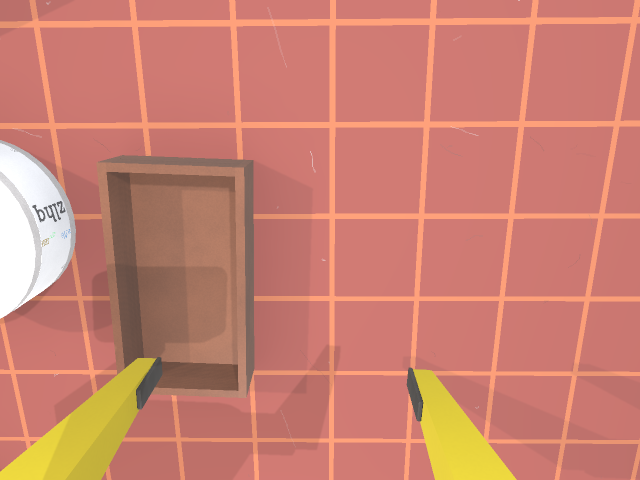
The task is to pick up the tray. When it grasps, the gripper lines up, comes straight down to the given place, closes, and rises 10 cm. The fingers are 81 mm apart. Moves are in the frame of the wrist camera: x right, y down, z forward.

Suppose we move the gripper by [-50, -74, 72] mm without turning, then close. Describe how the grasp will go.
It's held firmly, and lifts cleanly.

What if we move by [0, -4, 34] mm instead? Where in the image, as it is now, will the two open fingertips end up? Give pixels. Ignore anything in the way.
[190, 333] and [391, 341]

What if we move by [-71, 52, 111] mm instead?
[102, 406] and [245, 412]
